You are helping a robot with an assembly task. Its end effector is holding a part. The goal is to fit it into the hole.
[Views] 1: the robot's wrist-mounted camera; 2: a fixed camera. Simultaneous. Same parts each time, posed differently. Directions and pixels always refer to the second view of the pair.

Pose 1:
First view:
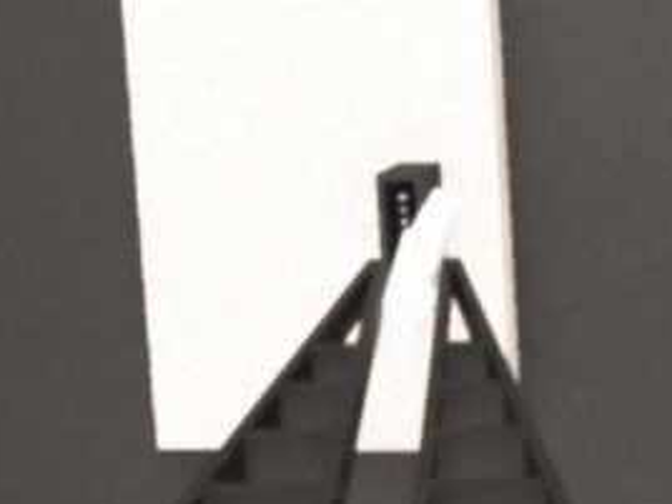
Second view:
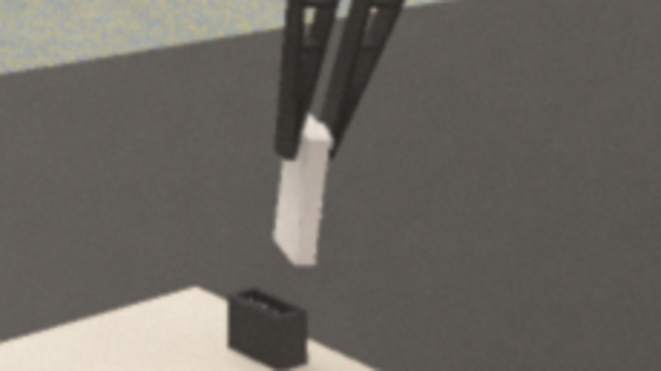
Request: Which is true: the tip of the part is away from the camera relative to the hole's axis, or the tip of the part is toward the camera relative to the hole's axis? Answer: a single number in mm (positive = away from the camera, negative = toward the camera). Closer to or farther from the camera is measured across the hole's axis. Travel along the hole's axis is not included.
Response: 5
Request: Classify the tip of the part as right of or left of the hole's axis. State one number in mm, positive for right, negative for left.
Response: 6
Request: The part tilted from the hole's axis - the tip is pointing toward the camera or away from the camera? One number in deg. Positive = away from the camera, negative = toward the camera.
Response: 0.6
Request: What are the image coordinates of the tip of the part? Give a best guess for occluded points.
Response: [293, 252]
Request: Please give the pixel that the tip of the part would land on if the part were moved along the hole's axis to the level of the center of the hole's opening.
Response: [294, 293]

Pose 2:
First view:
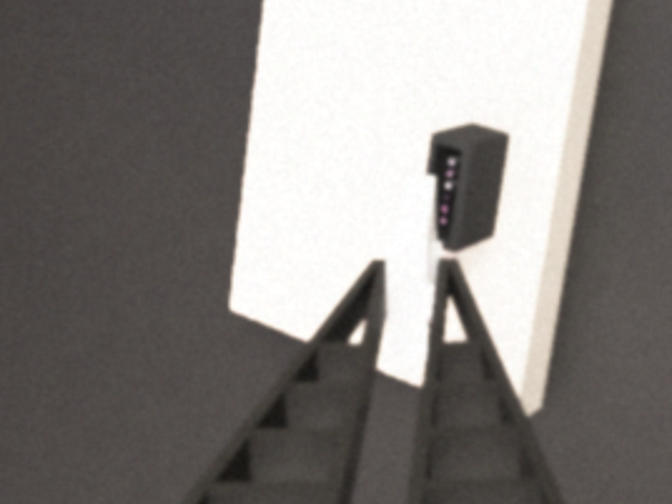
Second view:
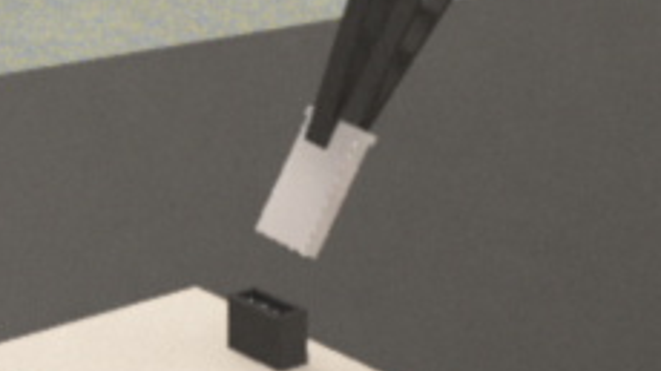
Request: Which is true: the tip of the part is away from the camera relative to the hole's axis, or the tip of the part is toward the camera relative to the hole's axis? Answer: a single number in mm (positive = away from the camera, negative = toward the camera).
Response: 2
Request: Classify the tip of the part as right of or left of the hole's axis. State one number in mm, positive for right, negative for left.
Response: 4
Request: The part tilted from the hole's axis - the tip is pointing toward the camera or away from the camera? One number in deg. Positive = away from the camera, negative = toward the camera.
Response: -17.4
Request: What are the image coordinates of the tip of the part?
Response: [285, 244]
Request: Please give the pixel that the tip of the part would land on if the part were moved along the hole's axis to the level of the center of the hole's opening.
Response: [285, 298]

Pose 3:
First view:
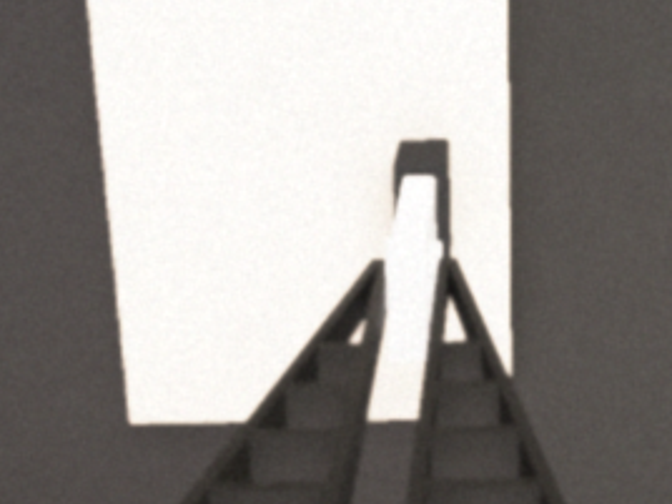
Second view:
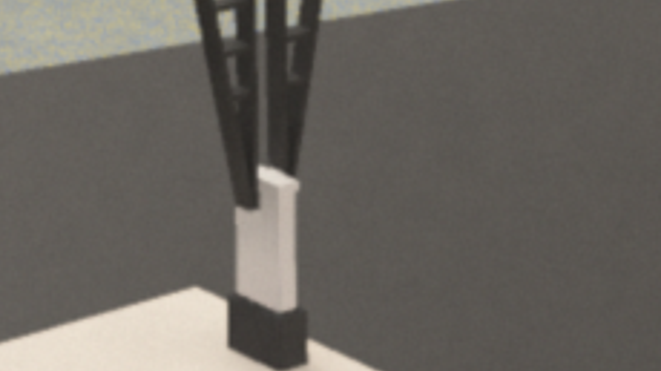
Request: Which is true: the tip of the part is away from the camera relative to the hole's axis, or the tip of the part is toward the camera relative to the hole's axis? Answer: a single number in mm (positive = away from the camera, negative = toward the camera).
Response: 0
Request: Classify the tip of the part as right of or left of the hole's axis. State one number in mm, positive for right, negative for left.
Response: 0
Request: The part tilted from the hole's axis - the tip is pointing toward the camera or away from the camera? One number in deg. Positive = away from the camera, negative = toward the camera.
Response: 0.0
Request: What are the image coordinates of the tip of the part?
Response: [266, 301]
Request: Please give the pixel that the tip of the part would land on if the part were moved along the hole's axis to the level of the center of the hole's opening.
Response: [266, 301]

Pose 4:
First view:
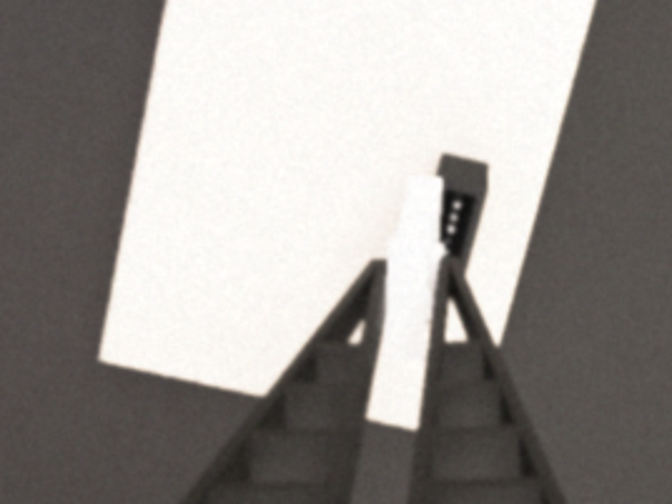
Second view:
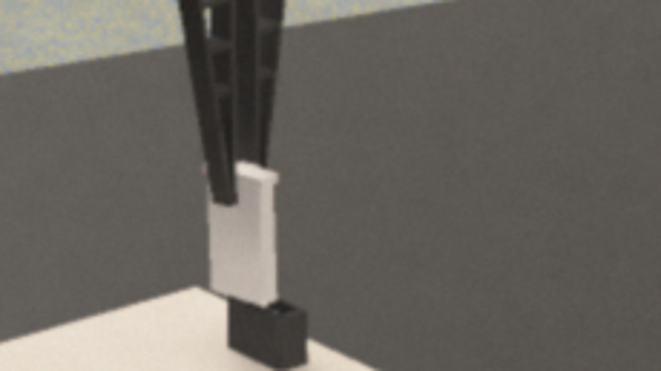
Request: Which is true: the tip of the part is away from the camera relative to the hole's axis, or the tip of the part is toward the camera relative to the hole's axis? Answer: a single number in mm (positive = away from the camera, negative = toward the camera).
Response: -1
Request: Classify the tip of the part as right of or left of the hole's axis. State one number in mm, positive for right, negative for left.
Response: -5
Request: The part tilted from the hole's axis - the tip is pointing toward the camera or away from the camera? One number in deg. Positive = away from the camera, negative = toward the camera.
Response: 0.8
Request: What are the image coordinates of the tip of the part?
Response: [244, 295]
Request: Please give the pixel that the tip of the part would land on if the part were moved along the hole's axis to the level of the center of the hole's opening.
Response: [244, 303]
